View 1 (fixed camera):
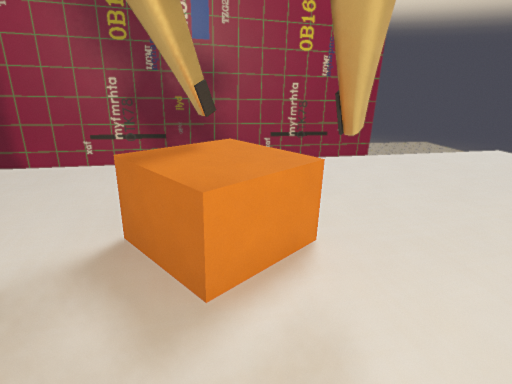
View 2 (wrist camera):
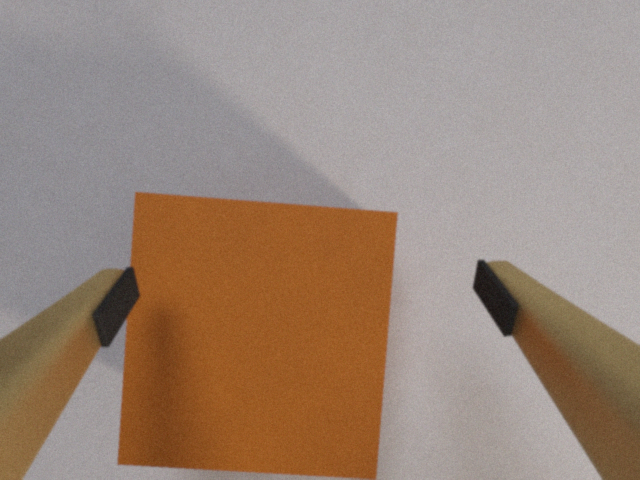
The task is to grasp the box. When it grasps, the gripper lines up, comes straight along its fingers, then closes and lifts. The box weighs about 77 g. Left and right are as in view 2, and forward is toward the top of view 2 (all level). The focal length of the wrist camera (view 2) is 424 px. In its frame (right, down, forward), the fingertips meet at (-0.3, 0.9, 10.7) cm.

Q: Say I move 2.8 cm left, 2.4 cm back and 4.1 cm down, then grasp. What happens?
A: A finger hits the box on the way in.

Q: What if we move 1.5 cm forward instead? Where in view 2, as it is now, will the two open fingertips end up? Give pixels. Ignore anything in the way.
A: (136, 221) and (474, 215)
